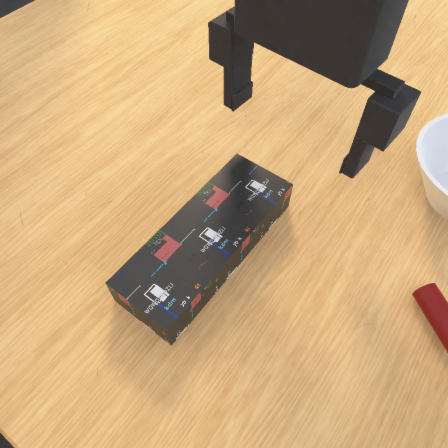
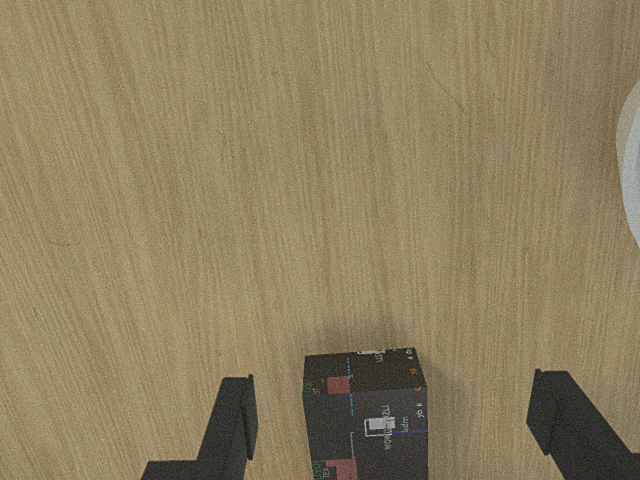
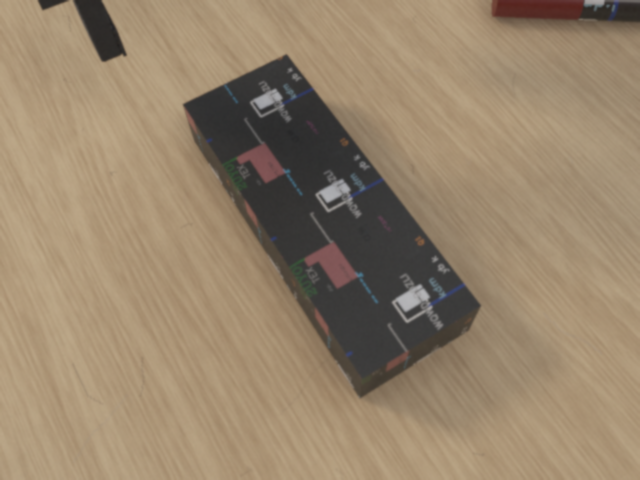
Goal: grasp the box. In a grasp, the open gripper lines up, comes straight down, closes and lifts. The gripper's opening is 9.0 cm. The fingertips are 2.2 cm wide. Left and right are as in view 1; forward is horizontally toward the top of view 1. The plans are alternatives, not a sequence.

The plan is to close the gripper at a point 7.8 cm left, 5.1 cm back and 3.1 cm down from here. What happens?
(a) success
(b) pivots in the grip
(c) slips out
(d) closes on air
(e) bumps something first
e

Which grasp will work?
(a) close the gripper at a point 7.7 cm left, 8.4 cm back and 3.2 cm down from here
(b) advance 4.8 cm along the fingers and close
(a)

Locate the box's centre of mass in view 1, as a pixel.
(207, 240)

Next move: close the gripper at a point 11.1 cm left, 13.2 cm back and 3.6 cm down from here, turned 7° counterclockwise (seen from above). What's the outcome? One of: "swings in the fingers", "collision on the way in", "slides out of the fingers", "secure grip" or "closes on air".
closes on air

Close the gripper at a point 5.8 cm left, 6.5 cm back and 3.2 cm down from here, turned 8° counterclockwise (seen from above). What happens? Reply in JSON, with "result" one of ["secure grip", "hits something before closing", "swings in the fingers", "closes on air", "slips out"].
{"result": "secure grip"}

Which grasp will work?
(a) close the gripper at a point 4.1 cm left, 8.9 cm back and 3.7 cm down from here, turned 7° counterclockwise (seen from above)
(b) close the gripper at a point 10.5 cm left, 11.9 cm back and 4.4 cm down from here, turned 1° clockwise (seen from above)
(b)

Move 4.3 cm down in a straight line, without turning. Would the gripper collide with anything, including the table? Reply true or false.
false

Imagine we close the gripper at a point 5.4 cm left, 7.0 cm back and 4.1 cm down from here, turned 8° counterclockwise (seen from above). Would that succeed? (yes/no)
yes

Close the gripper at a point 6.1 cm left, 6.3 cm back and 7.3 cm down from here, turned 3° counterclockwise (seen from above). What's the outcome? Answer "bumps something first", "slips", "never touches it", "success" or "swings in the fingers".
bumps something first

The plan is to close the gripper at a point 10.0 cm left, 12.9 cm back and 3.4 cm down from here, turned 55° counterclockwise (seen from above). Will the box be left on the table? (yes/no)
yes

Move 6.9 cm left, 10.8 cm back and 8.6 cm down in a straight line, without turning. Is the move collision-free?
No.
